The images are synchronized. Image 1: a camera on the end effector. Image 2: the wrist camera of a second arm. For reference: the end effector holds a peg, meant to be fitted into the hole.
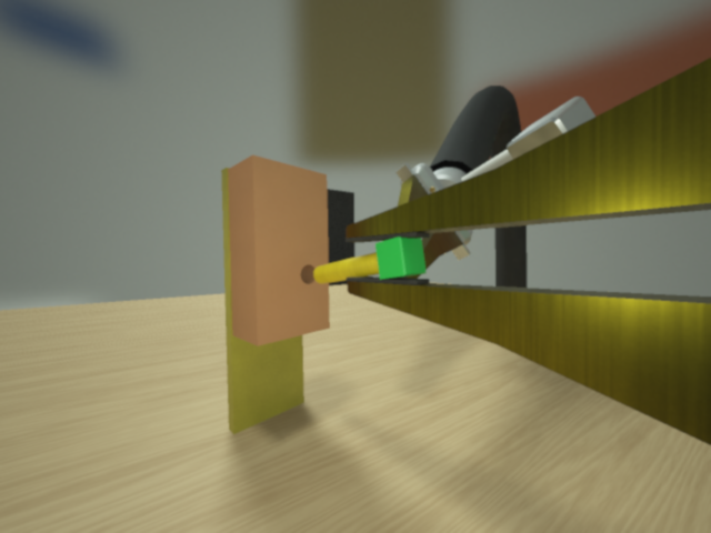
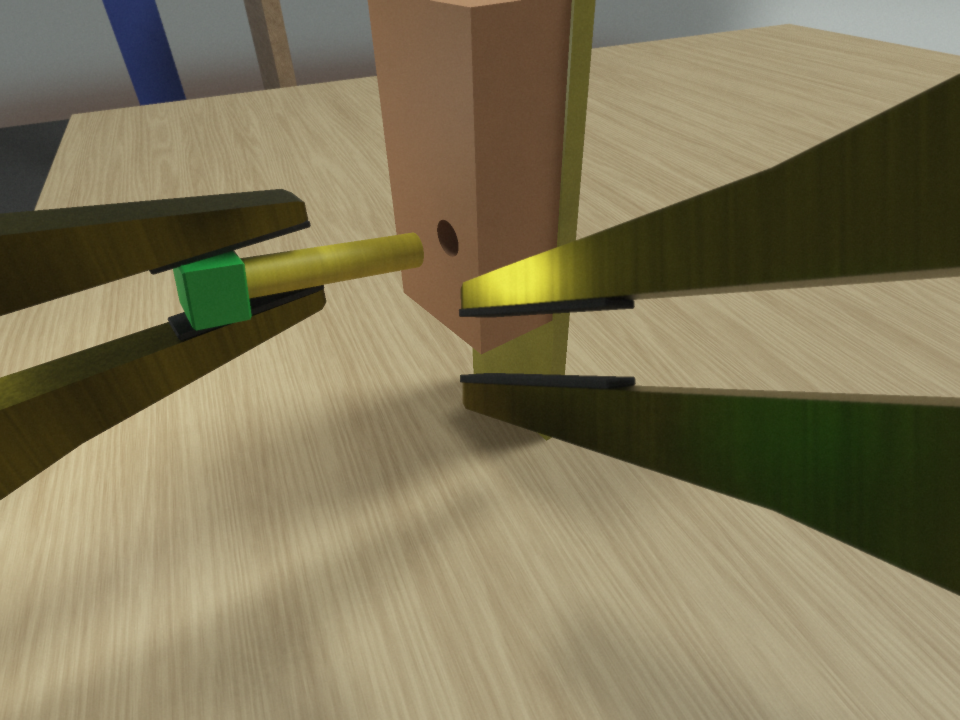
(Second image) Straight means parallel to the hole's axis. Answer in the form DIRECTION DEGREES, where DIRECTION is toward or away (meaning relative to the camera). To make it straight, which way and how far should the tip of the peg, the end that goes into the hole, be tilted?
toward 2
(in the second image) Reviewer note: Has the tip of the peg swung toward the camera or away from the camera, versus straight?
The tip has swung 2° away from the camera.
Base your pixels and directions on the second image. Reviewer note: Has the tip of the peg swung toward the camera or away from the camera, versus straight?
The tip has swung 2° away from the camera.
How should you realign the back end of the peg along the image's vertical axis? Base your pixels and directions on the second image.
Tilt it down
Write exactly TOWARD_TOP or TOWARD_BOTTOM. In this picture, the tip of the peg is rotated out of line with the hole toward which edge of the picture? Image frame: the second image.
TOWARD_BOTTOM
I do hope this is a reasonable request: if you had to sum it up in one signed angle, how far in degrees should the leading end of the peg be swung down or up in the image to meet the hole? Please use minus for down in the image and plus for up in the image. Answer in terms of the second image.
+9°
